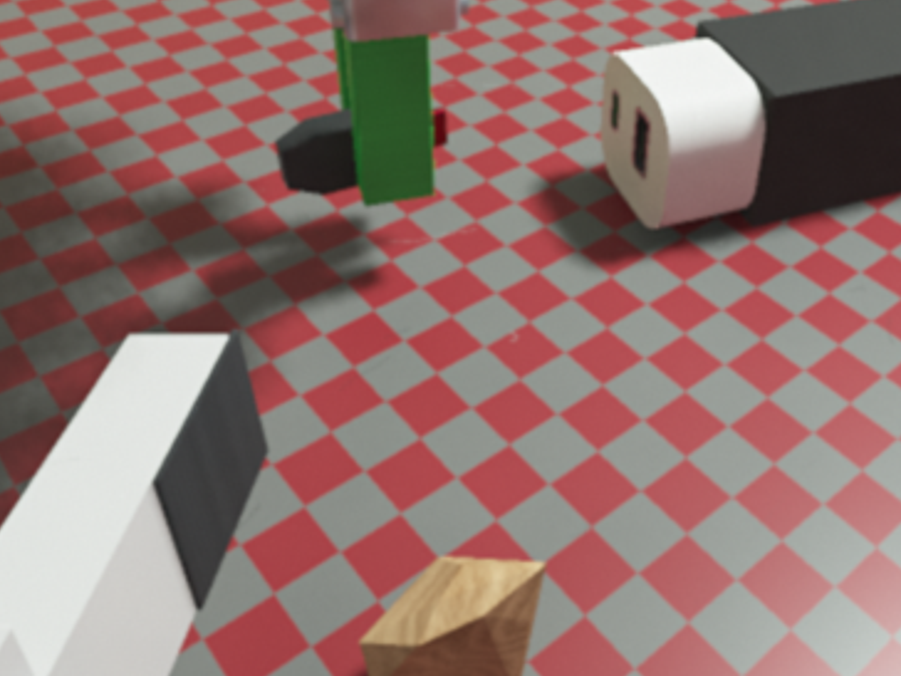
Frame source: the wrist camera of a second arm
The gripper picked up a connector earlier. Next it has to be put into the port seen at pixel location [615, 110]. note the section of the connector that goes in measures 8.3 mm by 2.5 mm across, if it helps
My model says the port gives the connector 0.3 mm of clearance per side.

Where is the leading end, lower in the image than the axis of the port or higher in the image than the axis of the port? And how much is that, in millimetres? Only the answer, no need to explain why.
Higher, 3 mm
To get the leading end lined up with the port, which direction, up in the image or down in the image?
Down
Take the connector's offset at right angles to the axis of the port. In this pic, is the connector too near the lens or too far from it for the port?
Too near
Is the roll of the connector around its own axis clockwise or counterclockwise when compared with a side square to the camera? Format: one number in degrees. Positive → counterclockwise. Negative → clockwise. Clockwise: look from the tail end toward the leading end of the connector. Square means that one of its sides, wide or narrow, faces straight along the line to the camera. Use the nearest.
-33
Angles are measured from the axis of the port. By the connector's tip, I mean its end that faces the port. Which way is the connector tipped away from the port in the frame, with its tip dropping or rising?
rising
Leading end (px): (445, 125)
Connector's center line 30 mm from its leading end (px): (288, 163)
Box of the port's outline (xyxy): [611, 92, 619, 129]
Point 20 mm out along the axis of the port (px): (526, 126)
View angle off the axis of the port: 68 degrees
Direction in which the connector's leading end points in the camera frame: [0.86, -0.26, 0.44]
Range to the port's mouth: 21.8 cm
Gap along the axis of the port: 38 mm
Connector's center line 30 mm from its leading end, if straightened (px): (284, 153)
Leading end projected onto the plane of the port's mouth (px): (622, 95)
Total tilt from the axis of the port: 6 degrees
